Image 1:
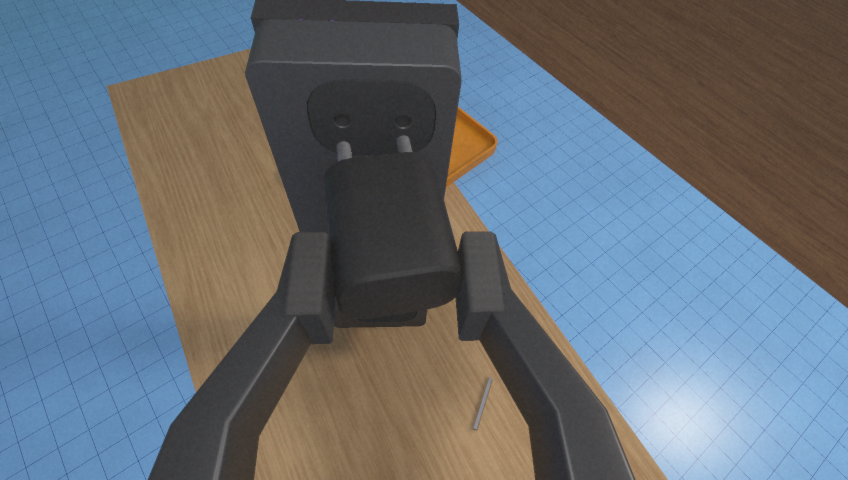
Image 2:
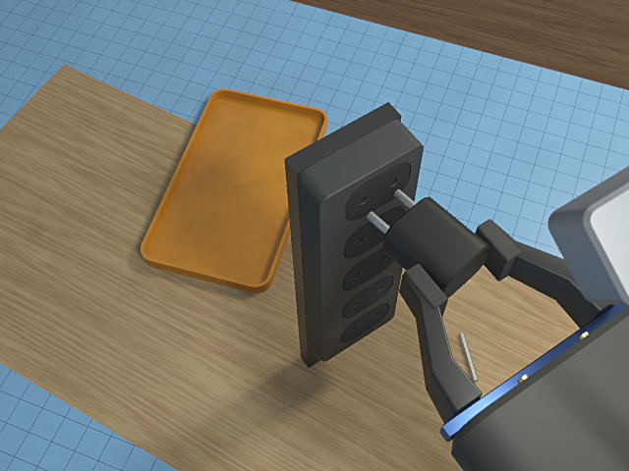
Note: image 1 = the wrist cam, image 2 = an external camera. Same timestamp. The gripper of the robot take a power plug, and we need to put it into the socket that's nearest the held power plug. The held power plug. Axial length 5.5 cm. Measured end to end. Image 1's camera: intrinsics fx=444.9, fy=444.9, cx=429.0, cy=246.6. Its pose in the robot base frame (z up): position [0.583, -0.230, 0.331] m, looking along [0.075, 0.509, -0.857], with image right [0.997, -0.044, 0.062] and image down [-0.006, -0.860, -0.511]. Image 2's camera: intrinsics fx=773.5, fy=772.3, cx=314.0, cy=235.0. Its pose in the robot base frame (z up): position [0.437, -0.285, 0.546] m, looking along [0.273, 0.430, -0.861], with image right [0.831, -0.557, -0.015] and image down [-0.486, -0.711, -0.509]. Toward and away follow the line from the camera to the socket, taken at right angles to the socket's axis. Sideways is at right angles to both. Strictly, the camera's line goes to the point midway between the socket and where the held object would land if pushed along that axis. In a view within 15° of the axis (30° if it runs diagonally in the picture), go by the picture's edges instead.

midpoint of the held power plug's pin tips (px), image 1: (373, 142)
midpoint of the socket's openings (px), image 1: (372, 121)
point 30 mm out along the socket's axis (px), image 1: (370, 198)
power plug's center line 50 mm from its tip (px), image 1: (398, 280)
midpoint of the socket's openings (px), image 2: (378, 192)
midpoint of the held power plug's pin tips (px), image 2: (382, 203)
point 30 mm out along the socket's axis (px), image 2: (416, 235)
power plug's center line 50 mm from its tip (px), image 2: (458, 267)
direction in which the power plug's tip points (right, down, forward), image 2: [-0.68, -0.62, 0.39]
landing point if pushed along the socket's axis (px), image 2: (377, 197)
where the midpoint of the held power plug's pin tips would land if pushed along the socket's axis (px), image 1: (373, 133)

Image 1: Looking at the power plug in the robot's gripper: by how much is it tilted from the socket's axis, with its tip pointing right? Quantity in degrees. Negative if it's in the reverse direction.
-9

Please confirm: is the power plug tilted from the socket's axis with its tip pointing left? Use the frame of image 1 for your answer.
yes

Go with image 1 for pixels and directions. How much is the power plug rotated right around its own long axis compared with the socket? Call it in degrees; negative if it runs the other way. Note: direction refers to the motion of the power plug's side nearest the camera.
0

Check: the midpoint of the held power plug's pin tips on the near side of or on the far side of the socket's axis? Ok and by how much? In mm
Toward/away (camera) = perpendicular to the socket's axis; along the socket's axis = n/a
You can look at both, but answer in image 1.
far side, 5 mm

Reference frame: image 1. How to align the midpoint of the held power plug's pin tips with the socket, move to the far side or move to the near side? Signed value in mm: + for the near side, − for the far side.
5
